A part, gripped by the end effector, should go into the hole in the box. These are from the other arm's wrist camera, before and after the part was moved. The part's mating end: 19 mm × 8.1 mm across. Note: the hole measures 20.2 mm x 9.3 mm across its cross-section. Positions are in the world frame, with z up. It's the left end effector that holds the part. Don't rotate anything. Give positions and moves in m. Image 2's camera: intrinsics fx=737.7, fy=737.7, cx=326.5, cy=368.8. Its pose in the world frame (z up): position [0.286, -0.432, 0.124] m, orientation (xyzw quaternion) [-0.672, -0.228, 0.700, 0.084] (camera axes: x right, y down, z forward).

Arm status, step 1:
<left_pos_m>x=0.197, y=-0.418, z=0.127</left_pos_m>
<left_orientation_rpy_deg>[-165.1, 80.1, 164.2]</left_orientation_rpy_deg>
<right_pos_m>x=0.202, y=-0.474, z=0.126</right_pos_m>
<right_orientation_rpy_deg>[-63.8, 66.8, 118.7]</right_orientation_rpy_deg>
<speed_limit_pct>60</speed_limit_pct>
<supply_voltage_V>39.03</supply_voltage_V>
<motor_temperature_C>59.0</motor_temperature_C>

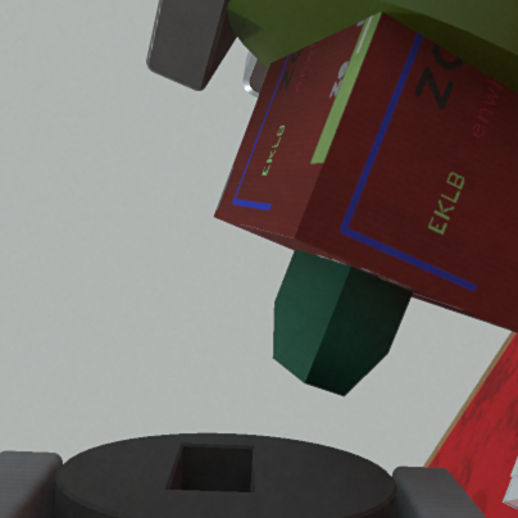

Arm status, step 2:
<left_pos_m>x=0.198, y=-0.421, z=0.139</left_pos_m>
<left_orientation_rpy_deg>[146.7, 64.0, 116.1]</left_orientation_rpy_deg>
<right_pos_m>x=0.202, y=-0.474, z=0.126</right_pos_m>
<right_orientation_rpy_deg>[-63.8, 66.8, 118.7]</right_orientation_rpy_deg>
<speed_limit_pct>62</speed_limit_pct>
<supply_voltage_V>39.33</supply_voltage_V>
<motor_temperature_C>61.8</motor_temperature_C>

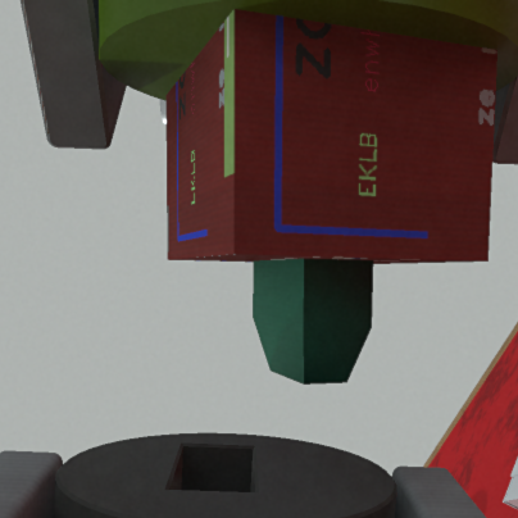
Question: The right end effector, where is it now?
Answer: x=0.202, y=-0.474, z=0.126
